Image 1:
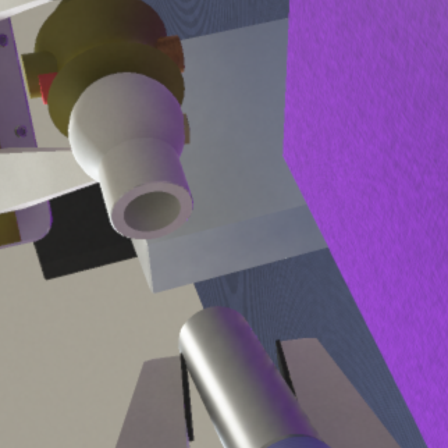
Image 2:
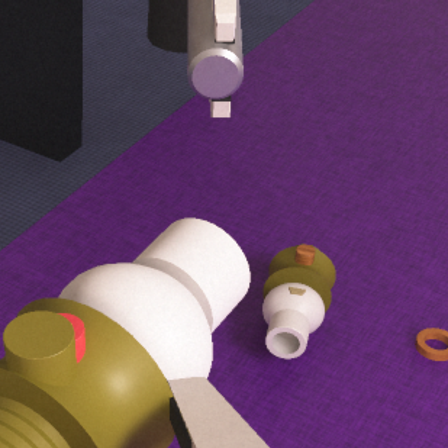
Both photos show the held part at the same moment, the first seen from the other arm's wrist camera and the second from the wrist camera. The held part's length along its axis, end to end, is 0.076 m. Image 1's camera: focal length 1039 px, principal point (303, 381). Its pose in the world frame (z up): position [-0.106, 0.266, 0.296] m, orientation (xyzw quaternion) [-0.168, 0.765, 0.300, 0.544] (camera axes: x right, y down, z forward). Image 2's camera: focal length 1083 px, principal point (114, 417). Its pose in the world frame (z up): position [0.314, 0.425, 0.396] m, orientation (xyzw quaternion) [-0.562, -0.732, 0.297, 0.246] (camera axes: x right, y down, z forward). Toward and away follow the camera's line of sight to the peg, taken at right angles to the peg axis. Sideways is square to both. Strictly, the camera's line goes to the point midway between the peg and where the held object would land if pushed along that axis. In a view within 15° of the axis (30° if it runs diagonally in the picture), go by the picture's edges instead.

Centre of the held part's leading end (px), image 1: (152, 211)
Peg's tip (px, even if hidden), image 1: (213, 338)
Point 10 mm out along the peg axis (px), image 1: (203, 318)
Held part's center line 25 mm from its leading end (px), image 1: (131, 142)
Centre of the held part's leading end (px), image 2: (205, 262)
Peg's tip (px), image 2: (215, 76)
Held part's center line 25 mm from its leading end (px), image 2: (141, 329)
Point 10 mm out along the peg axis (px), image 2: (216, 97)
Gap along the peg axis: 74.5 mm
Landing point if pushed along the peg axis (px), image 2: (203, 80)
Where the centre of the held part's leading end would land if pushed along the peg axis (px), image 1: (216, 323)
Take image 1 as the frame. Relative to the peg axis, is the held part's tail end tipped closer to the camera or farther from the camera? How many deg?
30° closer
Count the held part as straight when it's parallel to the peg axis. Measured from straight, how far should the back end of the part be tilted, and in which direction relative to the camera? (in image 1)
30°, away from the camera
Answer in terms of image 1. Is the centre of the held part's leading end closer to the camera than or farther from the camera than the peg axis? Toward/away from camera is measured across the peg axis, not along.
Closer
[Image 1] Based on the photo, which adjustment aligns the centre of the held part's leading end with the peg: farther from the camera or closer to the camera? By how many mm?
2.6 mm farther
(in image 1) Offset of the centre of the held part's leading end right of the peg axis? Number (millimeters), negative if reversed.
1.9
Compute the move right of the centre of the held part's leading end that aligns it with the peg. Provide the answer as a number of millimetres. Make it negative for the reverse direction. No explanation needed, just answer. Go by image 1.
-1.9
